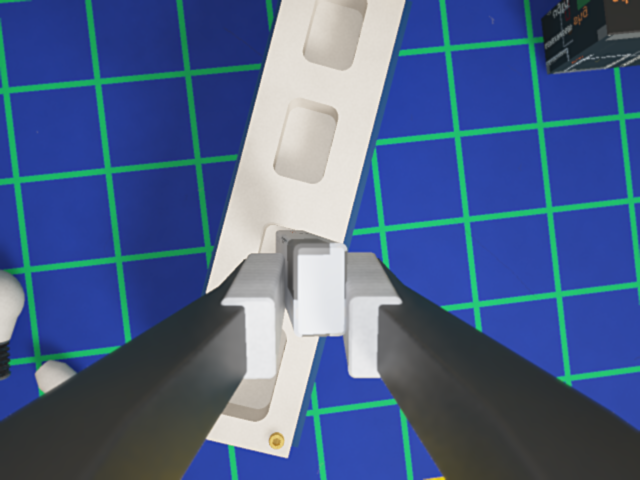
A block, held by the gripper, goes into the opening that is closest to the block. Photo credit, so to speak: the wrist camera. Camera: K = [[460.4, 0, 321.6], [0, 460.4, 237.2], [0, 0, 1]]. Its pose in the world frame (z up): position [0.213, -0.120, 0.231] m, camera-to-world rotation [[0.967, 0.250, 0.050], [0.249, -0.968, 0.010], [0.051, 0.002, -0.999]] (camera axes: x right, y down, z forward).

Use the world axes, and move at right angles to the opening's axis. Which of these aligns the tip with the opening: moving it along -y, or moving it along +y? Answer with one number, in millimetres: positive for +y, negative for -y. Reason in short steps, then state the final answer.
Move right ≈ -5.3 mm, along [0.97, 0.25, 0.00]
Move down in the image ≈ 0.0 mm, along [0.25, -0.97, 0.00]
y: -5.3 × 0.25 + 0.0 × -0.97 = -1.3 mm
Answer: -1.3

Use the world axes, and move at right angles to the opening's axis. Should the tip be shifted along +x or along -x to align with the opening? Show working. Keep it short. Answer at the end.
Move right ≈ -5.3 mm, along [0.97, 0.25, 0.00]
Move down in the image ≈ 0.0 mm, along [0.25, -0.97, 0.00]
x: -5.3 × 0.97 + 0.0 × 0.25 = -5.1 mm
Answer: -x

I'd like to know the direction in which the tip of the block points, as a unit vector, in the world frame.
[-0.11, 0.02, -0.99]

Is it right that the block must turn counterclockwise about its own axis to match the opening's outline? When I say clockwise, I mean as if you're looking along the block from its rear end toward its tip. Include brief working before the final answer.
Across its tip, its midline runs from (277, 256) to (303, 256)
Matched to the opening, that would run from (278, 253) to (302, 259)
So it's rolled about 15° counterclockwise
Answer: No

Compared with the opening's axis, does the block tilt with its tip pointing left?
Yes

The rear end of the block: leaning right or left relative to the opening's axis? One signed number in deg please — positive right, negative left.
+6

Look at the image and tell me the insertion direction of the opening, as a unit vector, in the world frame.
[0.00, 0.00, -1.00]

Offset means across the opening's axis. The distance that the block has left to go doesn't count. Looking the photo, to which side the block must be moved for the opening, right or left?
Left

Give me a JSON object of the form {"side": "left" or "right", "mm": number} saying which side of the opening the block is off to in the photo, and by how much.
{"side": "right", "mm": 5.3}

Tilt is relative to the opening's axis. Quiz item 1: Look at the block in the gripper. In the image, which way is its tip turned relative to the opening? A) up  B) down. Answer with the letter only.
A
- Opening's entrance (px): (276, 254)
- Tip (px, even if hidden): (290, 256)
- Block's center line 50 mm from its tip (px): (308, 276)
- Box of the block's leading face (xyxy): [277, 232, 303, 280]
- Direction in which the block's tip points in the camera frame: [-0.15, -0.05, 0.99]

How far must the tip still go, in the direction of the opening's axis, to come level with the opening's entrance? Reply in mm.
Unclear from nearly end-on: probably 6 to 24 mm. A look from the side would settle it.
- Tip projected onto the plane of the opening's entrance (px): (291, 254)
